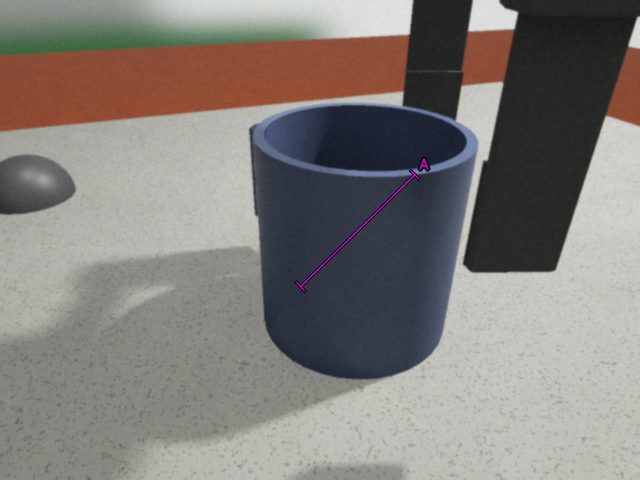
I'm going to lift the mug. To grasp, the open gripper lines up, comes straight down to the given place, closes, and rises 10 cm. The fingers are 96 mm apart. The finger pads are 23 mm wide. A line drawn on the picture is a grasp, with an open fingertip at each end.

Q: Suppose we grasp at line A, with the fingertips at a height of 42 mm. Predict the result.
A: It's held firmly, and lifts cleanly.
